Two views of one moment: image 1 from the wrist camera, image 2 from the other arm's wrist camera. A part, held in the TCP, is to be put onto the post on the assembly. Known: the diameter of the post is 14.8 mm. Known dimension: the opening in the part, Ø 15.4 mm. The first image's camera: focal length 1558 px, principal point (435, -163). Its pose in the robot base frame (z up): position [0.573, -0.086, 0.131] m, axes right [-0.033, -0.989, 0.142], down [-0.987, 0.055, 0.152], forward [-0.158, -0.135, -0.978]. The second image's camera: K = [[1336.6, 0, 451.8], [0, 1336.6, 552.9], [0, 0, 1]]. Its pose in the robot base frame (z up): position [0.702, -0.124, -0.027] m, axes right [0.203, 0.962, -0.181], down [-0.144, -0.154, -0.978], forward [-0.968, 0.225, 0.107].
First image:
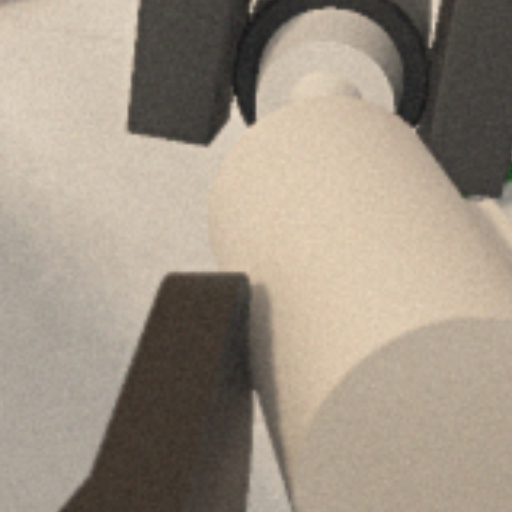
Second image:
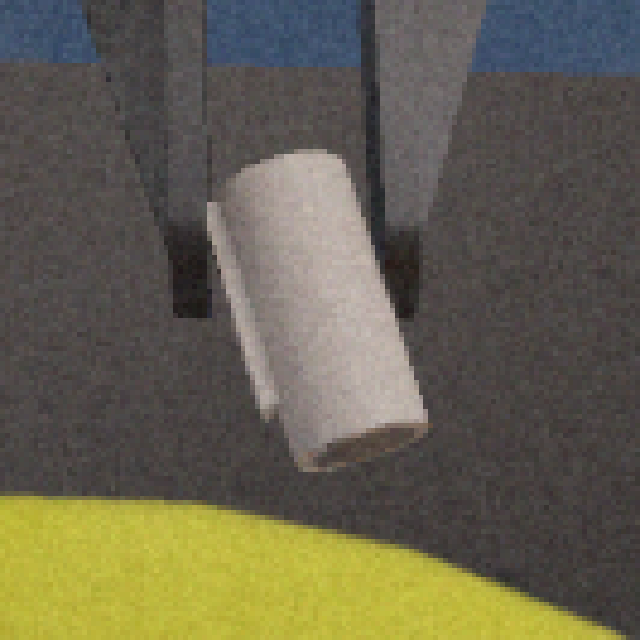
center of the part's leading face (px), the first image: (323, 206)
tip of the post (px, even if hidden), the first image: (320, 130)
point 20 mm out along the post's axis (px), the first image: (302, 217)
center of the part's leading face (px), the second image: (363, 447)
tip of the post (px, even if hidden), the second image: (378, 557)
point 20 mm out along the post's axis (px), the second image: (372, 413)
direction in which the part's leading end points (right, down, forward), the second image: [0.30, 0.95, -0.10]
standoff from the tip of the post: 15.4 mm
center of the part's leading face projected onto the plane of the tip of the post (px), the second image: (367, 558)
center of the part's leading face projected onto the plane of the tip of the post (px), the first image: (335, 140)

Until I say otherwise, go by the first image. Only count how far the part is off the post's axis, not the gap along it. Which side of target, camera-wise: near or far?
Far.

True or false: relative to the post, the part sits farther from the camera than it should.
True

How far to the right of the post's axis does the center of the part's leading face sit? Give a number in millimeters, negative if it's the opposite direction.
+1.5

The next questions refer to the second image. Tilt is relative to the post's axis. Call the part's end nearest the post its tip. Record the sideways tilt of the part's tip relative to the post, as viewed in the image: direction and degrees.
Right, 15°

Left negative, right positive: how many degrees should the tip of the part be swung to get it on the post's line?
-15°
